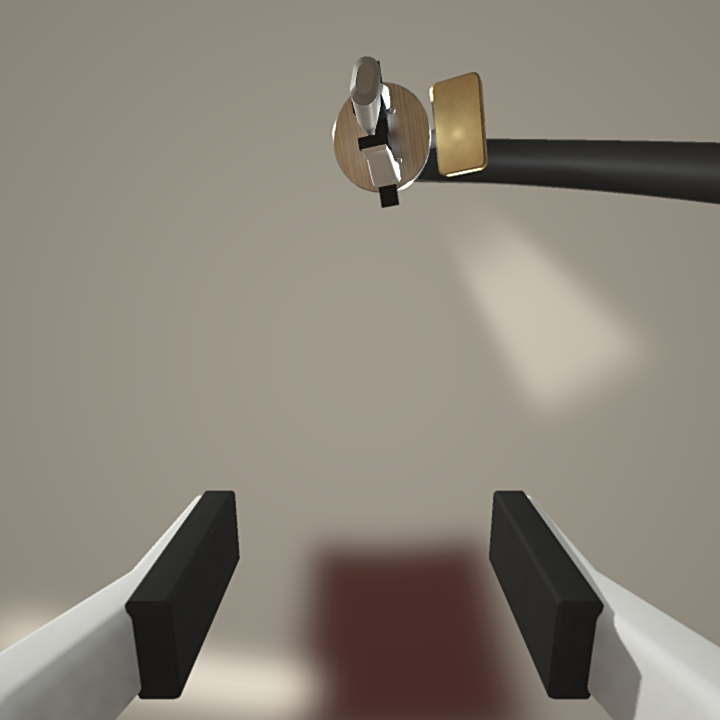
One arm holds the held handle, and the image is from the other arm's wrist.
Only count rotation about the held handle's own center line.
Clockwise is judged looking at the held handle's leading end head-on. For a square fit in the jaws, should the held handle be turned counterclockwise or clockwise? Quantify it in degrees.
22 degrees counterclockwise
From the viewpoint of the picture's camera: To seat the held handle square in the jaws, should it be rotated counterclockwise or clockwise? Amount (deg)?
22 degrees counterclockwise
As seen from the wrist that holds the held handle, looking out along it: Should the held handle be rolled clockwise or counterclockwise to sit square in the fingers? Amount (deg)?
22 degrees clockwise
